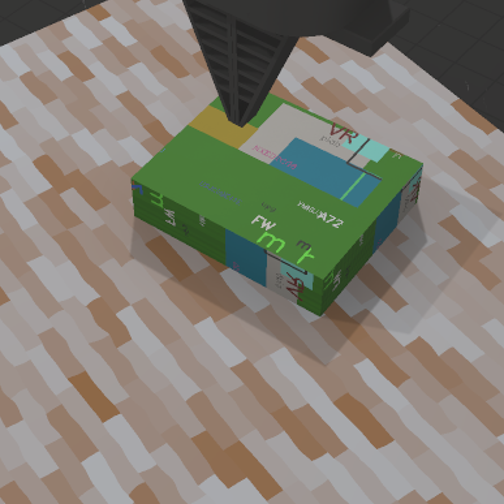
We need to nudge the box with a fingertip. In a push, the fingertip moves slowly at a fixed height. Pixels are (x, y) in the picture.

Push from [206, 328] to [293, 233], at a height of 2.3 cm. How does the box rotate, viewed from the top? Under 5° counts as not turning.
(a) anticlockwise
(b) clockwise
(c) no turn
a
